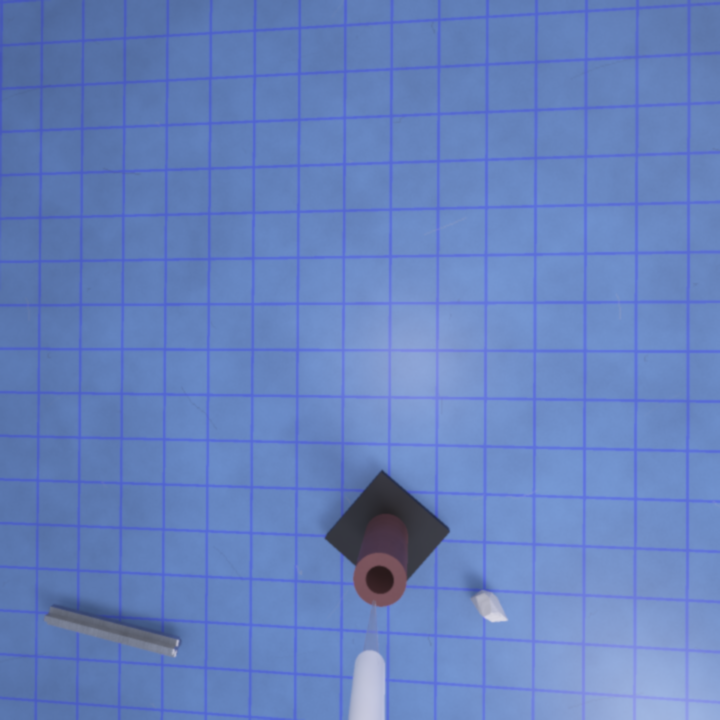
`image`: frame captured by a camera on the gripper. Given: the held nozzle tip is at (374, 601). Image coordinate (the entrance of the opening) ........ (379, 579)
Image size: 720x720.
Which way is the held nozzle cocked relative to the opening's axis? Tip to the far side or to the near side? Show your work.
Tip at (374, 601)
50 mm back along its center line: (370, 660)
If it were straight, that would be at (363, 666)
The difference has a component of 7.5 px to the near side
At about 2.82 px/mm, that's 7.5 / 2.82 = 2.7 mm
Its tail end leans asin(2.7 / 50) = 3° that way, so its tip points to the far side
Final answer: far side
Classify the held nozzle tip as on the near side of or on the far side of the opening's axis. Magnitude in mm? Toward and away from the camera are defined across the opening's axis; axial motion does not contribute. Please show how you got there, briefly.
Tip at (374, 601), opening at (379, 579)
Gap along the axis ≈ 22.8 mm
Pushed straight in, it lands at (377, 580)
Its miss has a component of 1.2 px to the far side
Scale that way ≈ 2.03 px/mm
Offset = 1.2 / 2.03 = 0.6 mm
Final answer: 0.6 mm to the far side
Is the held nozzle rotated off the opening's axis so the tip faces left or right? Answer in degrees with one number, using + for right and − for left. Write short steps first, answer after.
Tip at (374, 601)
50 mm back along its center line: (370, 660)
If it were straight, that would be at (363, 666)
The difference has a component of 5.4 px right
At about 2.86 px/mm, that's 5.4 / 2.86 = 1.9 mm
Its tail end leans asin(1.9 / 50) = 2° that way, so its tip points left
Final answer: -2
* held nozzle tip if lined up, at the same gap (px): (376, 600)
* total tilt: 4 degrees
